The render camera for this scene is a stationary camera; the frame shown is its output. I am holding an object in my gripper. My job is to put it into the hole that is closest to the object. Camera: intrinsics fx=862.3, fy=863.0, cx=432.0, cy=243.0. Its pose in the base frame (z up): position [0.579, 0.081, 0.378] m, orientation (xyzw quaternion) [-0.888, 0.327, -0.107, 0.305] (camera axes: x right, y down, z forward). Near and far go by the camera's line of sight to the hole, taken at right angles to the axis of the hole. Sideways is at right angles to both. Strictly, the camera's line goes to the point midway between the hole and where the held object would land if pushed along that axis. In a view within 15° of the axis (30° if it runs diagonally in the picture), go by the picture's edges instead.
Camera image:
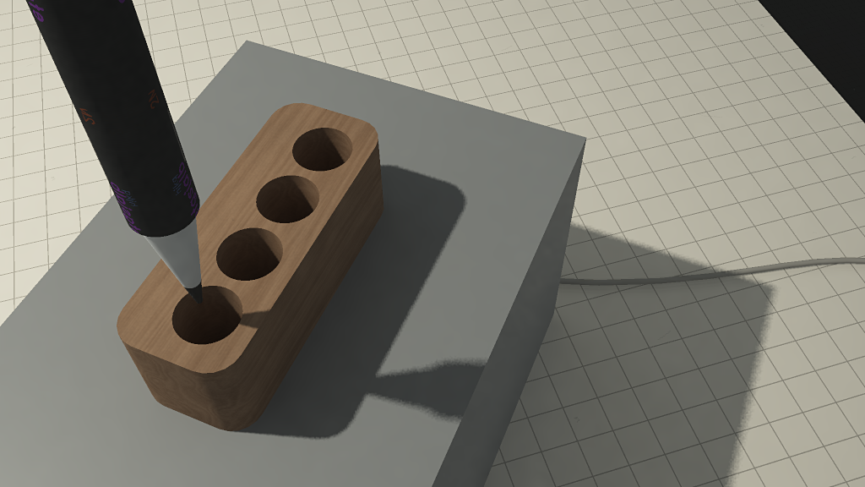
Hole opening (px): (207, 314)
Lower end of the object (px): (199, 301)
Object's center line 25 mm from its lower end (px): (178, 247)
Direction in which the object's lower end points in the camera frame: [0.01, 0.61, 0.79]
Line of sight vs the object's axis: 37°
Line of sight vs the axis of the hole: 36°
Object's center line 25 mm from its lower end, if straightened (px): (178, 247)
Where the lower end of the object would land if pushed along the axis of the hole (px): (206, 317)
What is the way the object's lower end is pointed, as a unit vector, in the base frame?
[0.00, 0.00, -1.00]
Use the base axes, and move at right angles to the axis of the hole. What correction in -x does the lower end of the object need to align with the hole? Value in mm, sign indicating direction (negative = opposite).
-1
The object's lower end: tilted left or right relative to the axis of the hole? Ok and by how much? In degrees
0°
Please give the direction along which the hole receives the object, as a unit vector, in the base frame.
[0.00, 0.00, -1.00]
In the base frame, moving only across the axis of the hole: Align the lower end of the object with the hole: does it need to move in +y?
Yes
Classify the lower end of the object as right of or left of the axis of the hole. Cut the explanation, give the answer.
Left
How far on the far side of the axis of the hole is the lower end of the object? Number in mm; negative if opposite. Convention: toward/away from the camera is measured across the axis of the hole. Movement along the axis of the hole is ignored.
-1
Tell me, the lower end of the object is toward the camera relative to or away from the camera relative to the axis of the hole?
Toward
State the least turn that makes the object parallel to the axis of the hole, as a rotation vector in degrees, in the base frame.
[0, 0, 0]
